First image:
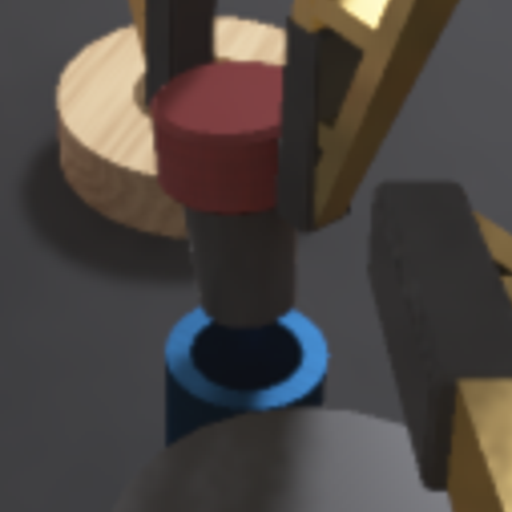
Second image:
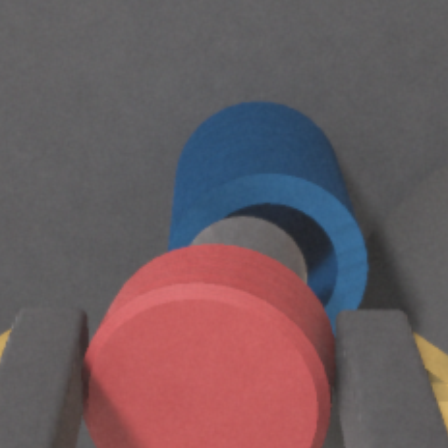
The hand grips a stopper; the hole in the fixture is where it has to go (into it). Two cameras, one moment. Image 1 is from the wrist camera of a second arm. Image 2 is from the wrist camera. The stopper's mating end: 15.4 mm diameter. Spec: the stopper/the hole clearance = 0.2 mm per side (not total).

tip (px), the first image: (247, 299)
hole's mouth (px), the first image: (246, 351)
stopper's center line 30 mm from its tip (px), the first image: (234, 103)
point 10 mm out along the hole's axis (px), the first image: (249, 296)
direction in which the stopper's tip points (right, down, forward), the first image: [0.09, 0.82, 0.57]
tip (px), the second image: (244, 276)
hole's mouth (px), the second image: (266, 271)
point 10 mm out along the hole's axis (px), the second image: (270, 305)
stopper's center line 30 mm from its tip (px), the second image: (203, 401)
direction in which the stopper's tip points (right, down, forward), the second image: [0.15, -0.44, 0.88]
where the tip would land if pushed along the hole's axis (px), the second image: (243, 255)
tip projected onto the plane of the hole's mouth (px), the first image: (246, 336)

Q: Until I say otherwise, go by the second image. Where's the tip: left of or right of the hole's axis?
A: left

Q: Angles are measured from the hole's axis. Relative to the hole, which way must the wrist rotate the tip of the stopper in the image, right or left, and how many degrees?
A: Left, 8 degrees

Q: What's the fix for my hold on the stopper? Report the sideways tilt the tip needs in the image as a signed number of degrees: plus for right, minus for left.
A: -8°

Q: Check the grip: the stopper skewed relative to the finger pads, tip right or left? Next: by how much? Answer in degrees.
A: right, 8°

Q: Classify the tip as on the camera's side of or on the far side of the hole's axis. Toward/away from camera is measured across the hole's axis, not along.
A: camera's side

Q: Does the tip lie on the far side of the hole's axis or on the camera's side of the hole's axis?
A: camera's side

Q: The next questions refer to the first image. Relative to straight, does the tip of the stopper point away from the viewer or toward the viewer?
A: toward
